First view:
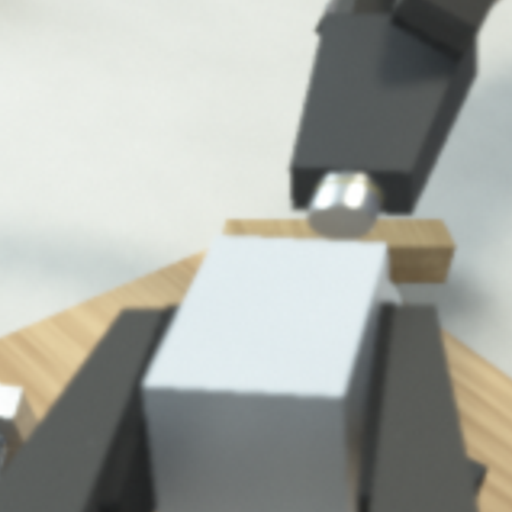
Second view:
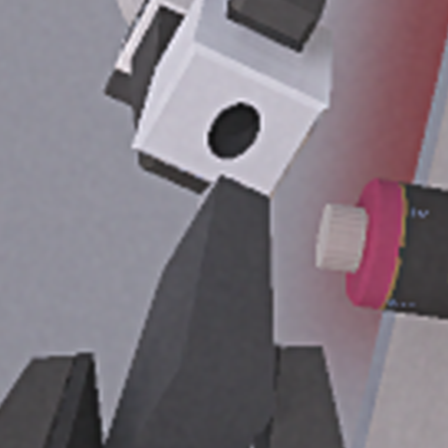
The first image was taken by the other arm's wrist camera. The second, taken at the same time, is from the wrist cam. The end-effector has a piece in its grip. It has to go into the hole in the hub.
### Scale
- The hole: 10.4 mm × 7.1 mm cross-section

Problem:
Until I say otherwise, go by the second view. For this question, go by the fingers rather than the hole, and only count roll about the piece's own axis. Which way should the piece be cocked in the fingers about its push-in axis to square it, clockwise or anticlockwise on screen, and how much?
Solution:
anticlockwise, 31°

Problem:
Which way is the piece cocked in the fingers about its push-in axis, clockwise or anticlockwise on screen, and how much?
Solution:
clockwise, 31°
